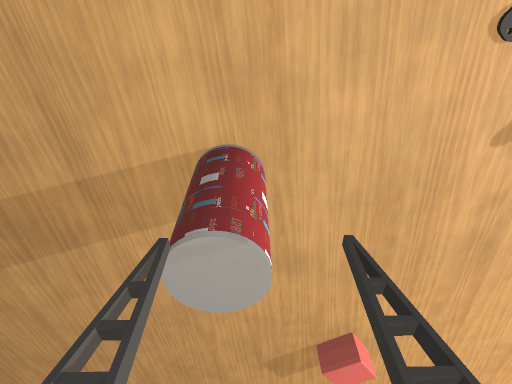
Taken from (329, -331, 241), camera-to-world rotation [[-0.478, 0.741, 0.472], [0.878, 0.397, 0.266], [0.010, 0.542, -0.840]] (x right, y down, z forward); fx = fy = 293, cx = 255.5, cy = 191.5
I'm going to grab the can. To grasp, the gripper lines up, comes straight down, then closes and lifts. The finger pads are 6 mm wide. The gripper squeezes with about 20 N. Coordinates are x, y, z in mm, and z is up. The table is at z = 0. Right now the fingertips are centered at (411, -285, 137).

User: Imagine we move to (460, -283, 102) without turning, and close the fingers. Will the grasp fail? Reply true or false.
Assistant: false

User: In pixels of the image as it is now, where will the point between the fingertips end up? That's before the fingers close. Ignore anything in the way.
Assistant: (221, 255)

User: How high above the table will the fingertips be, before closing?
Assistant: 102 mm

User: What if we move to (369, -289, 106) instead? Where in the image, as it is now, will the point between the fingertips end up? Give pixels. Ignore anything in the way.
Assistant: (288, 137)

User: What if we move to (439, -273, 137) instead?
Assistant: (250, 283)

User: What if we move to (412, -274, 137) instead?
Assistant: (275, 250)

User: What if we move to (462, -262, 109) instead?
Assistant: (248, 275)
